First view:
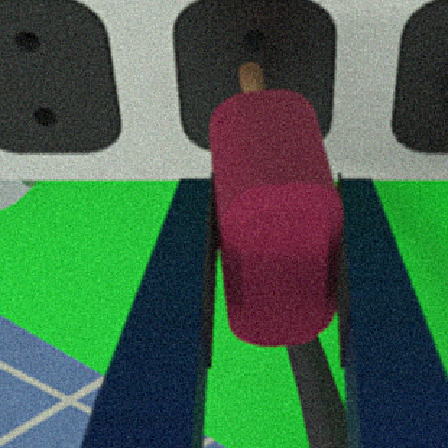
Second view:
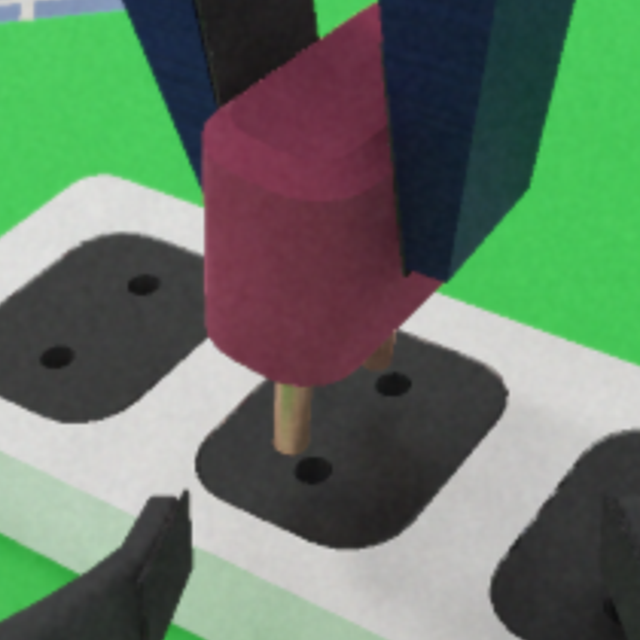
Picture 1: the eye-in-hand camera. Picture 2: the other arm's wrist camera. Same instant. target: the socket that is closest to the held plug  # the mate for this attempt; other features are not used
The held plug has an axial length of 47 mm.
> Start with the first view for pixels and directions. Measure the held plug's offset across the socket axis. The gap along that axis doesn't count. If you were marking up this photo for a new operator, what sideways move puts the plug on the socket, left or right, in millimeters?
Right, 0.8 mm

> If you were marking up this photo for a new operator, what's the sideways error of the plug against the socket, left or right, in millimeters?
Left, 0.8 mm

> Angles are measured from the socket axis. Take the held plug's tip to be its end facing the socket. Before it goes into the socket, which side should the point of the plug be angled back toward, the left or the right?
It should be angled back toward the right.

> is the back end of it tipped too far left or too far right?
right

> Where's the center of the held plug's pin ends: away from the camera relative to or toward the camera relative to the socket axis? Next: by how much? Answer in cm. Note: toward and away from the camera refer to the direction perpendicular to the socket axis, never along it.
Away, 0.27 cm

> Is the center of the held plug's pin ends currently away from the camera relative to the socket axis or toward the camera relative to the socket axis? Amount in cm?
Away, 0.27 cm

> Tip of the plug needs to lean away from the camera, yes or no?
No

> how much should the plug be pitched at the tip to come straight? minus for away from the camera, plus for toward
+3°
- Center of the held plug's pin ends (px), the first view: [251, 110]
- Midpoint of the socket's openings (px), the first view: [255, 81]
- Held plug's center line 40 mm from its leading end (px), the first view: [279, 253]
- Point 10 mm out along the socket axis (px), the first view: [254, 112]
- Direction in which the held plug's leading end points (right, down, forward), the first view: [-0.14, -0.66, 0.74]
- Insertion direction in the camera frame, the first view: [0.00, -0.69, 0.72]
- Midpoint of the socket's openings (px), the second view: [354, 426]
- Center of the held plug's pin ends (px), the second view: [334, 402]
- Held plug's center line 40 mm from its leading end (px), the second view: [357, 129]
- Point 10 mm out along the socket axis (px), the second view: [349, 368]
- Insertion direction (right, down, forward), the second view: [0.04, 0.66, 0.75]
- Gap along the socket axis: 0.60 cm
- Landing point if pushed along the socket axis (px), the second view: [337, 435]
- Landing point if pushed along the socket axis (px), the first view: [251, 91]

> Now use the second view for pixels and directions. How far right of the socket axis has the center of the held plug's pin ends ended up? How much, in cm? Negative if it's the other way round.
-0.23

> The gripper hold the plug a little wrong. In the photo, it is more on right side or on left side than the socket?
Left side
